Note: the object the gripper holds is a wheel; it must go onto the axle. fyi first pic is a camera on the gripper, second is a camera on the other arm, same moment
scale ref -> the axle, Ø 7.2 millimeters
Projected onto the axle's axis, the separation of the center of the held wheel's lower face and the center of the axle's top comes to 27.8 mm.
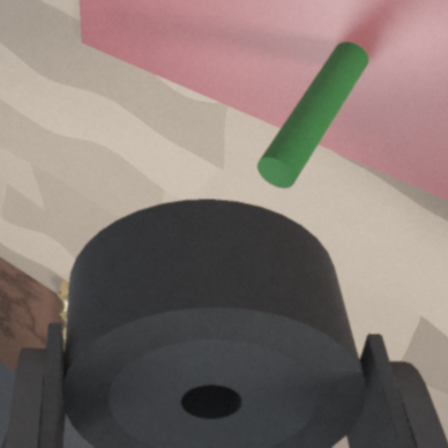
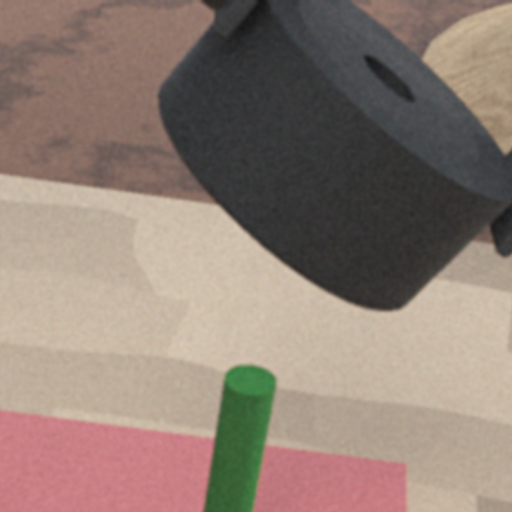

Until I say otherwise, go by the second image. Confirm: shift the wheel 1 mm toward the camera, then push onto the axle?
No. Tilt the wheel's tail end 32 degrees left and 9 degrees toward the camera, pivoting on its leading end. Then make that move, and slide it straight on.
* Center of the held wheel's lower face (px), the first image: (200, 288)
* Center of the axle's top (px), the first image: (275, 173)
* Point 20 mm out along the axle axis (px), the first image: (223, 254)
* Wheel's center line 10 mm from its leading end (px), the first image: (205, 344)
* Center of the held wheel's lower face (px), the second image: (282, 196)
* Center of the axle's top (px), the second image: (250, 379)
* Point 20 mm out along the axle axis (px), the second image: (272, 252)
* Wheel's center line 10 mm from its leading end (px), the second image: (337, 136)
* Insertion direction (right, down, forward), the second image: [-0.01, 0.75, 0.66]
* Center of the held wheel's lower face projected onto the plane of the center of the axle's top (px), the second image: (250, 377)
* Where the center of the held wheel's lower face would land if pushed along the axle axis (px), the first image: (276, 171)

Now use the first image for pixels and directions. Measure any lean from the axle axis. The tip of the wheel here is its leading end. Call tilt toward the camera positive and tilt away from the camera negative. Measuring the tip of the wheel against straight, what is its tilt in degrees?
-16°

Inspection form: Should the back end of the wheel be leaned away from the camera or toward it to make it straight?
The back end should be leaned 16° away from the camera.

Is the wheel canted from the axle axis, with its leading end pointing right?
No
